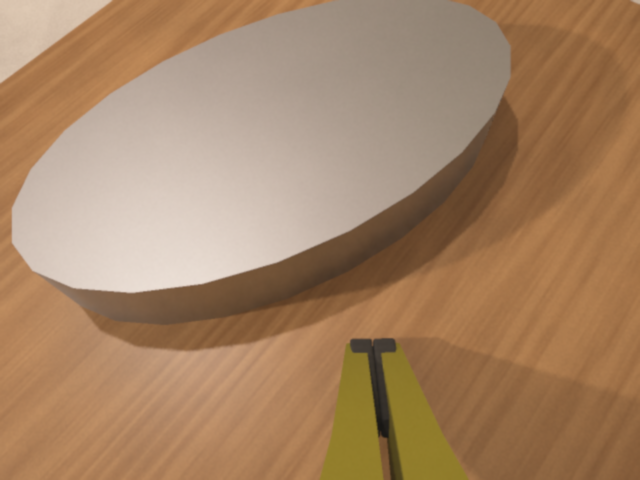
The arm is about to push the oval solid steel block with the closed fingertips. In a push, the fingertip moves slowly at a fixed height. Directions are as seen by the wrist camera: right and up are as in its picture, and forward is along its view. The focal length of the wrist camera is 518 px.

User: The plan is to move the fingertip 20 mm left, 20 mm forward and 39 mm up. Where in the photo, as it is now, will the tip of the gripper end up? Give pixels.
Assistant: (307, 217)

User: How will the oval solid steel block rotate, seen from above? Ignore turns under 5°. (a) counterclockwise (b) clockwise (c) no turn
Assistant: c
